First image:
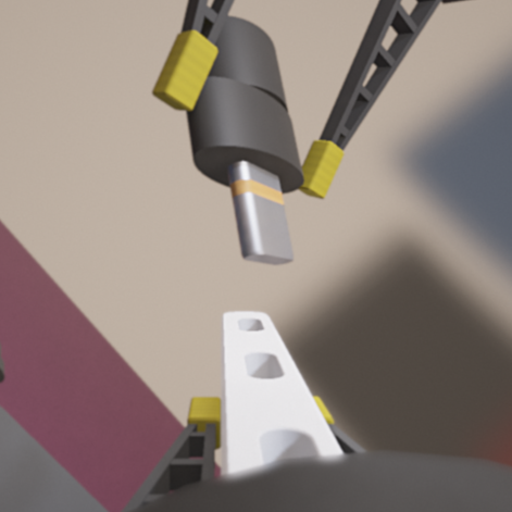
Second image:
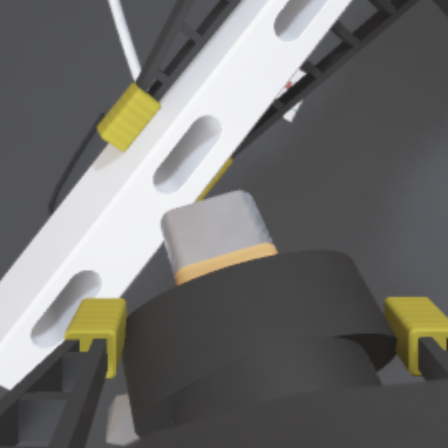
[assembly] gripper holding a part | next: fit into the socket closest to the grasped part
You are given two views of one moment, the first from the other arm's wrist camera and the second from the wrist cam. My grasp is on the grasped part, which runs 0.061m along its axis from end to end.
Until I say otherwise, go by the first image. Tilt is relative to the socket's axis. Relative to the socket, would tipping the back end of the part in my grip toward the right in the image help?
Yes

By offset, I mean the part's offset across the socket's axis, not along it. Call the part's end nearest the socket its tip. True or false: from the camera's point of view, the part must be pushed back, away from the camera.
False

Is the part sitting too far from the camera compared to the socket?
Yes

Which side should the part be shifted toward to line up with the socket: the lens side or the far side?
the lens side

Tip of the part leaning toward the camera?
Yes

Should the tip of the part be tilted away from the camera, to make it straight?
Yes

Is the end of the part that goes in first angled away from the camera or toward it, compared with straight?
toward

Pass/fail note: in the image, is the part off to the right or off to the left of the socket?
Off to the right

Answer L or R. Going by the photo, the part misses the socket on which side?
R

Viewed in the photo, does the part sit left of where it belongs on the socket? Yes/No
No
